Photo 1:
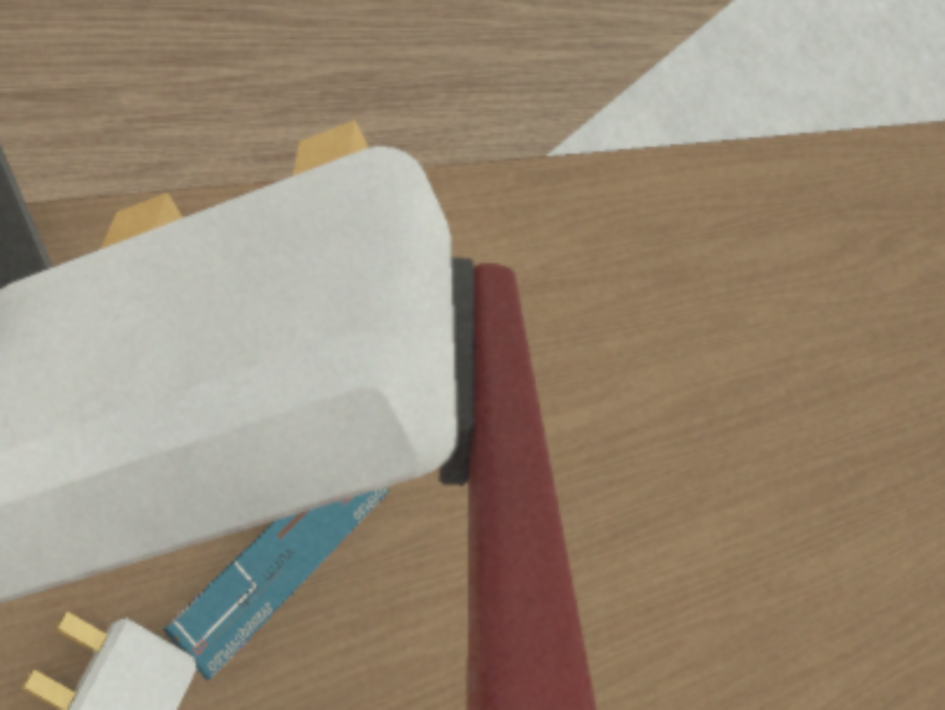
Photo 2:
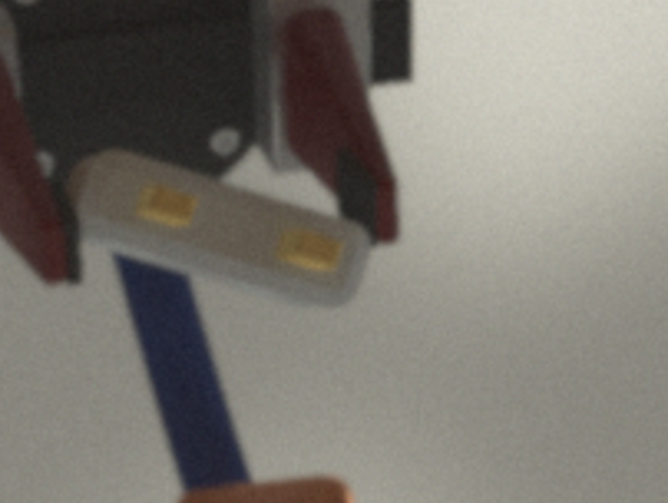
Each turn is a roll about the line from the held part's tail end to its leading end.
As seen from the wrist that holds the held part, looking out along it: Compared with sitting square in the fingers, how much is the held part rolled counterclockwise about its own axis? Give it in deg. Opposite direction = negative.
+24

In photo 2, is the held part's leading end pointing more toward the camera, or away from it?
toward

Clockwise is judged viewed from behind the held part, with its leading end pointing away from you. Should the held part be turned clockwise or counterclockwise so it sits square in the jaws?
clockwise

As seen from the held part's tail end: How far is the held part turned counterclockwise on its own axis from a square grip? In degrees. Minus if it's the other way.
+24
